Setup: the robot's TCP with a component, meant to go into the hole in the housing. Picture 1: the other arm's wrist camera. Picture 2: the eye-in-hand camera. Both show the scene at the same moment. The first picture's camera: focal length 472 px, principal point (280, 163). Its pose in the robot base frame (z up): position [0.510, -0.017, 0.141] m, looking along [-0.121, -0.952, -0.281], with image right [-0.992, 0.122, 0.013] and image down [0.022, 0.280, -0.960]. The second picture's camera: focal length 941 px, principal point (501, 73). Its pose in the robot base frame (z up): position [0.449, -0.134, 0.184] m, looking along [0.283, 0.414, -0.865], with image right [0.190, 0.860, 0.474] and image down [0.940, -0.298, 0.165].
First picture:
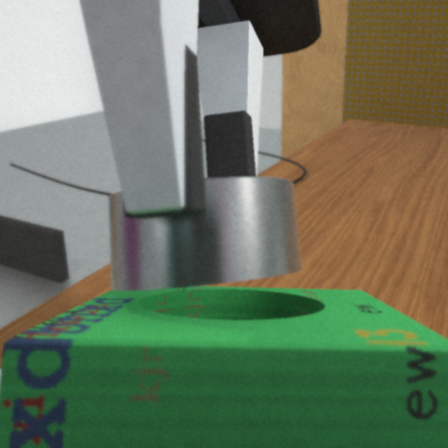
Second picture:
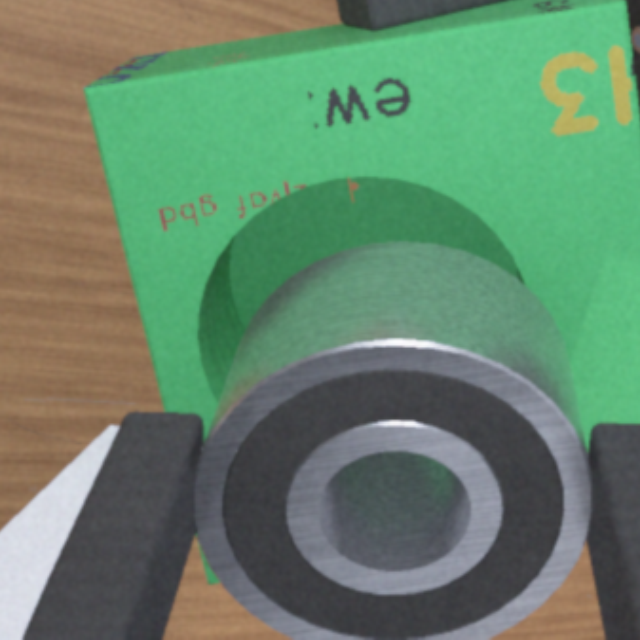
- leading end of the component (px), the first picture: (209, 278)
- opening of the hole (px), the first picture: (233, 301)
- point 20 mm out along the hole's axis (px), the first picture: (237, 211)
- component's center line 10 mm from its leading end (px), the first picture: (206, 231)
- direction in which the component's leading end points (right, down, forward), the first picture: [0.09, 0.98, -0.17]
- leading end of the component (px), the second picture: (403, 390)
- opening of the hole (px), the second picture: (367, 334)
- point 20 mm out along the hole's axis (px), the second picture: (355, 427)
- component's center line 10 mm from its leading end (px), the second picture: (399, 450)
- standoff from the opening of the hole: 5.4 mm
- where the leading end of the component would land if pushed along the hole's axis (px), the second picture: (404, 367)
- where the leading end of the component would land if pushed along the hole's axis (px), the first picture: (208, 304)

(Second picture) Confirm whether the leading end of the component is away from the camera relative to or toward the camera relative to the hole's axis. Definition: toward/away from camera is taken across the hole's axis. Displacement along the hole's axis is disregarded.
away

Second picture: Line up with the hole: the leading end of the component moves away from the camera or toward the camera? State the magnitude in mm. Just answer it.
toward, 4.1 mm

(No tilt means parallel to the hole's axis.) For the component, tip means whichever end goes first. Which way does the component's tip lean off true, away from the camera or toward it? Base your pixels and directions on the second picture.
Toward

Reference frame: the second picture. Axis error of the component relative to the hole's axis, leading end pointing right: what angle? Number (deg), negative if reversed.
0.7
